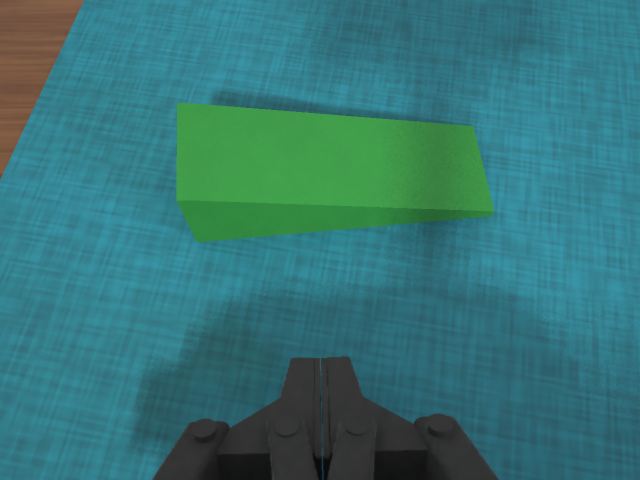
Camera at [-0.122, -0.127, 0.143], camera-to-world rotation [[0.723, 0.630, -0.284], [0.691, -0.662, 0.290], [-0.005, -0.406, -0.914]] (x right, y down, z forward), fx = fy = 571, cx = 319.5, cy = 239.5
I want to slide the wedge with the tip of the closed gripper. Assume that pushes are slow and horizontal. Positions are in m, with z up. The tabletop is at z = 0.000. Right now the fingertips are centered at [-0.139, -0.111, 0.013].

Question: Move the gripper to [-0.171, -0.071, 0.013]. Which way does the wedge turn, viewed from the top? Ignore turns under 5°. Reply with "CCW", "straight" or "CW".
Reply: CCW
